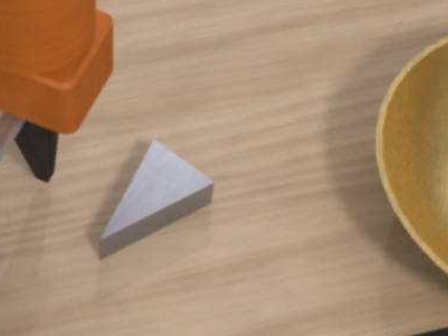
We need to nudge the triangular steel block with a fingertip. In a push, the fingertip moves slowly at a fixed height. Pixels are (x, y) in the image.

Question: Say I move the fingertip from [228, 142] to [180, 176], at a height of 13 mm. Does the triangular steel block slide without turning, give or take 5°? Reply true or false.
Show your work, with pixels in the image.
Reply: In the image, it goes mostly left.
The center of mass is at [155, 197]. Projected to the push's height, it's at [156, 193].
The push's line passes through the center of mass.
Pushing left, through the center of mass, slides it with almost no turn.
Answer: true
